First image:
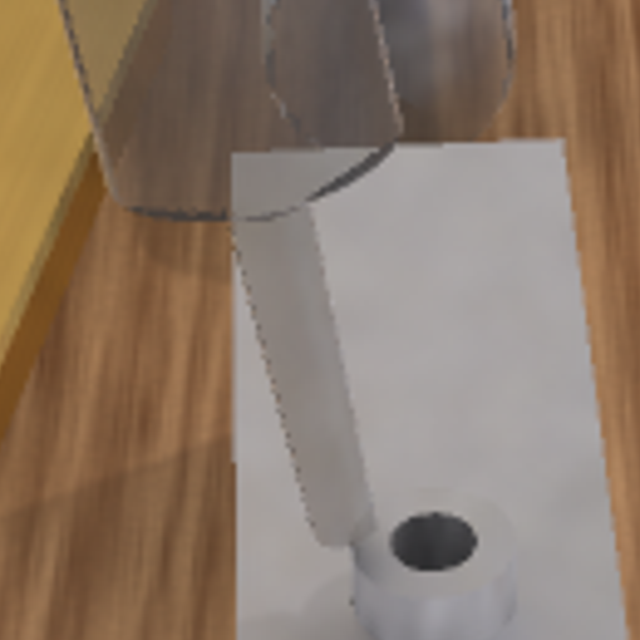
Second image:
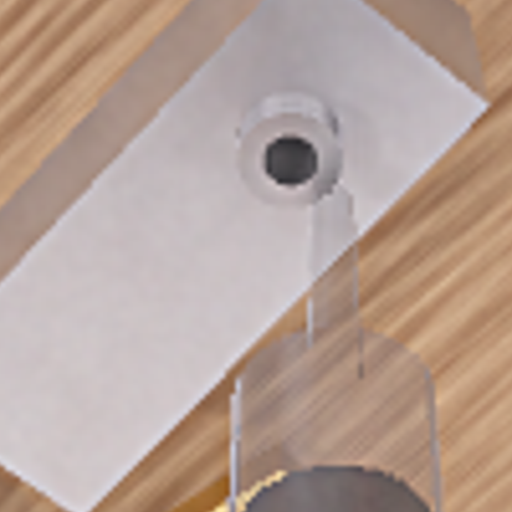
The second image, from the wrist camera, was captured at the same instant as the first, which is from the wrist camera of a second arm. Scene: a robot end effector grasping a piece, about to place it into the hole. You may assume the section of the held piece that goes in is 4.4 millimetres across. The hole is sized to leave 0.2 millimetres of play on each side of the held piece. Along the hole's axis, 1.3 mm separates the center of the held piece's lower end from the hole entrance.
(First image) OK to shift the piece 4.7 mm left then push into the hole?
No. That move goes the wrong way. Swing the piece's rear end 9° right and 10° to the near side, pivoting on its tip. Move the piece 4.7 mm right. Then guide it straight in.
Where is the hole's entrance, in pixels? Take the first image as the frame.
[433, 542]
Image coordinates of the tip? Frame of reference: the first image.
[345, 530]
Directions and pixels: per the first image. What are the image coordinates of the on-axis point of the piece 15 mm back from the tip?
[287, 289]
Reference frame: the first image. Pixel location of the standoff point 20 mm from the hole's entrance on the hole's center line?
[422, 251]
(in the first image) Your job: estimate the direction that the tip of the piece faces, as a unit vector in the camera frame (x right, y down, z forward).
[0.13, 0.85, 0.51]
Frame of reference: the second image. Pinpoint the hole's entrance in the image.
[290, 161]
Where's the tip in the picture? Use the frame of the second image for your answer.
[332, 200]
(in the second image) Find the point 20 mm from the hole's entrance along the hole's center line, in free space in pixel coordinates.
[288, 275]
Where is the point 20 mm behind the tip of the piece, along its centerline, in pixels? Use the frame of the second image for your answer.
[334, 369]
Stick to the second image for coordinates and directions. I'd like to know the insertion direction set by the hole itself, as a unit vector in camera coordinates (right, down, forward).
[-0.05, -0.37, 0.93]
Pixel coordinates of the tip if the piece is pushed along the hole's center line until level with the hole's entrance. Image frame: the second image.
[332, 193]
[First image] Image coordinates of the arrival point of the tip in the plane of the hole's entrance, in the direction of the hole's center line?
[346, 547]
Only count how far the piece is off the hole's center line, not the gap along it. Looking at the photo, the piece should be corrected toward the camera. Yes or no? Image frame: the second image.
Yes
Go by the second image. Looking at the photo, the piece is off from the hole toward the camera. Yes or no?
No
